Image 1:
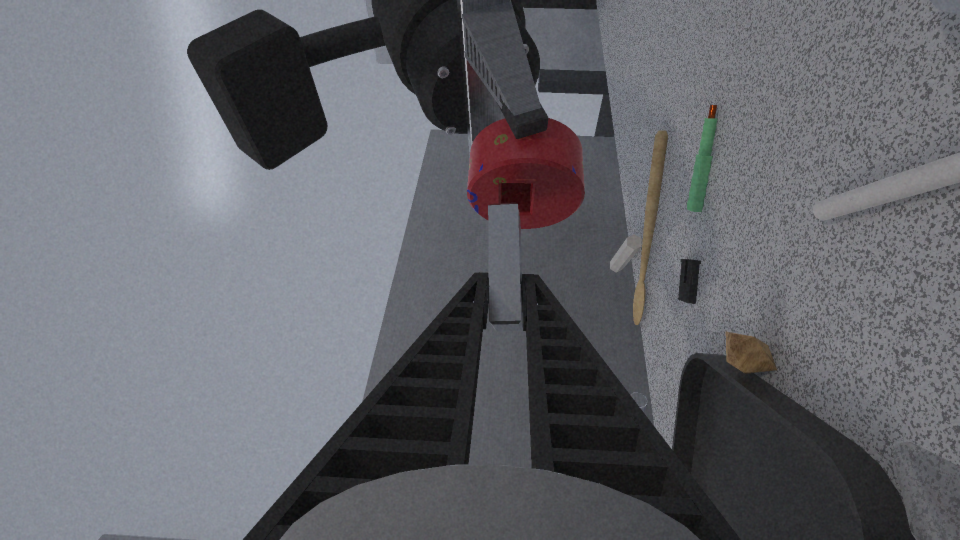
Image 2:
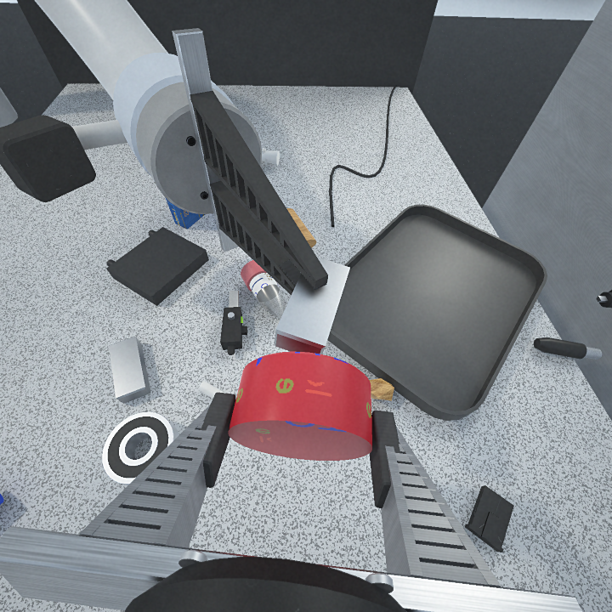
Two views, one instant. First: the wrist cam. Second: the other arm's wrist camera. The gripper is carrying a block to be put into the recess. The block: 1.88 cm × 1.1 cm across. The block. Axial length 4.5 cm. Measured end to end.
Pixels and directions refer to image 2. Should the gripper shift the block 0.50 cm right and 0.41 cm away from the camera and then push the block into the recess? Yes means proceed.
No. Swing the block's rear end 11 degrees left and 3 degrees toward the camera, pivoting on its tip. Turn it 5 degrees clockwise, as seen from its rear end. Then make that move, and push it straight in.

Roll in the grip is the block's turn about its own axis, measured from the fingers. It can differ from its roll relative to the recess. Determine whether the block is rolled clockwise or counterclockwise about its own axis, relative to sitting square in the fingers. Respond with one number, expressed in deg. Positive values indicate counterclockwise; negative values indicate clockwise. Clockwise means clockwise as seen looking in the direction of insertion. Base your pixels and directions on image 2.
+5
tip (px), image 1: (505, 211)
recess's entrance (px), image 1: (516, 199)
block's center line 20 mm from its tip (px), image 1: (506, 261)
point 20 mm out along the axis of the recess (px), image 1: (515, 242)
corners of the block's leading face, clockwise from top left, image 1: (491, 203), (515, 202), (517, 219), (495, 220)
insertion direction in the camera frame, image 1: [0.06, -0.89, 0.45]
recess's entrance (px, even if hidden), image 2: (308, 377)
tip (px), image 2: (297, 347)
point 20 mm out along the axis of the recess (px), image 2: (312, 330)
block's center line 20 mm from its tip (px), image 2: (312, 308)
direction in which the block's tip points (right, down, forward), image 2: [-0.29, 0.73, -0.62]
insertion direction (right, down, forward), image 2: [-0.10, 0.79, -0.60]
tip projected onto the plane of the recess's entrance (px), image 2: (294, 370)
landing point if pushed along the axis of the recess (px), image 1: (505, 192)

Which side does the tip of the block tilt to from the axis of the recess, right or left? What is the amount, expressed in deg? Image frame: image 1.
3 degrees left
